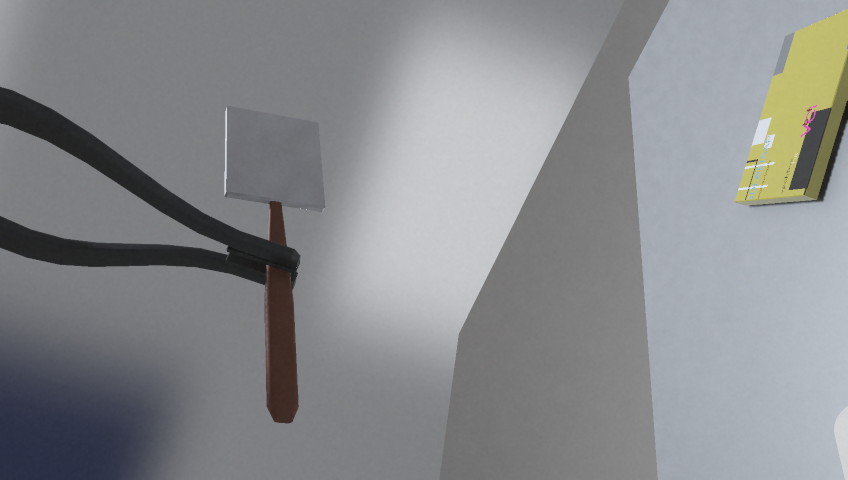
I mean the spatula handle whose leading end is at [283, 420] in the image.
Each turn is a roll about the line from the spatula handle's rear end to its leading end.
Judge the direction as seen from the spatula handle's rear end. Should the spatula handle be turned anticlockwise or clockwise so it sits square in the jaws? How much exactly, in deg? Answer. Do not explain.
clockwise, 8°

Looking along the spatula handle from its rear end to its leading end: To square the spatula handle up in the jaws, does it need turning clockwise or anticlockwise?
clockwise

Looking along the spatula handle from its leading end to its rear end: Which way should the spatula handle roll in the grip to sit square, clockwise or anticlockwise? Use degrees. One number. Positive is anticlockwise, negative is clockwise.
8
